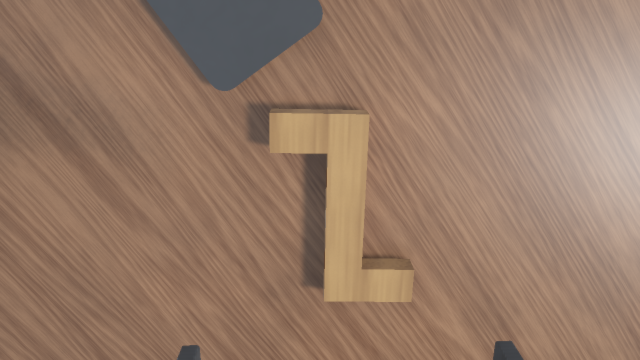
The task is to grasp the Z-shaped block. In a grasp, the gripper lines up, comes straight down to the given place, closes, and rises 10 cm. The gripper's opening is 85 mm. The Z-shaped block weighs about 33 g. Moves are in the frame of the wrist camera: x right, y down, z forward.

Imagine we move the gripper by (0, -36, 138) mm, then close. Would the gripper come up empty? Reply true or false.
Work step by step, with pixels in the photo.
Open fingertips: (261, 207) and (406, 206)
Their height above the table: 6 mm
Way in: clear.
The fingers overlap it by 8 mm from their tips.
Width at the pads: 21 mm
Once gripped, the pads press on it head-on.
Weight: about 33 g
Center of mass: (344, 209), 1 mm horizontally from the middle of where it's gripped
The pads can hold that.
Answer: false

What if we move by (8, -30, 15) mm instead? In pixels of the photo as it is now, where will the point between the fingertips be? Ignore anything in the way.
(370, 247)

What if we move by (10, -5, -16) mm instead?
(391, 359)

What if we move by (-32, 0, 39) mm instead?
(255, 317)
